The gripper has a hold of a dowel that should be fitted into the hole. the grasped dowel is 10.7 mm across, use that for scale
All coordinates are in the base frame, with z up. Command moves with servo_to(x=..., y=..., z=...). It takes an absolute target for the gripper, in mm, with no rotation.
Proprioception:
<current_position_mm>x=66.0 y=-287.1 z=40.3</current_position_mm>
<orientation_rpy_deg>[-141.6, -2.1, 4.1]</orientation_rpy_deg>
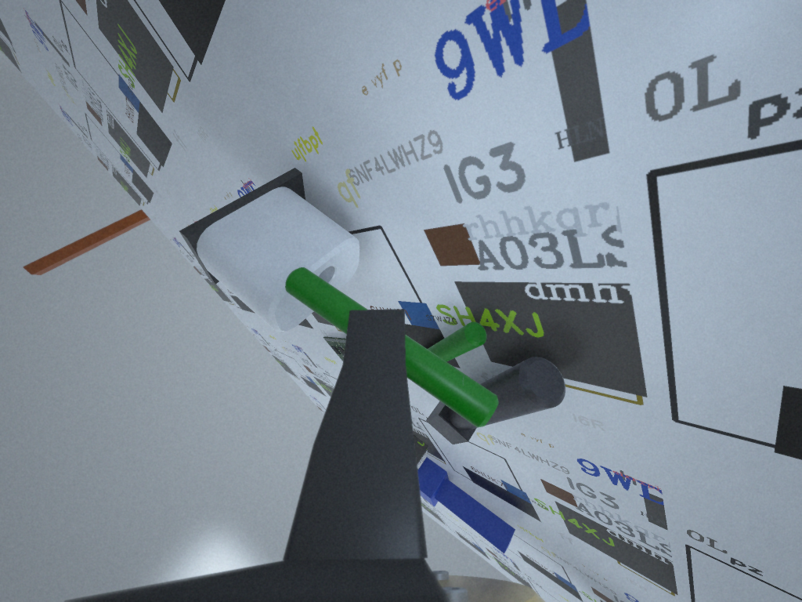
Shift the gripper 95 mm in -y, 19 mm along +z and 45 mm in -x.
servo_to(x=21.0, y=-382.1, z=59.3)
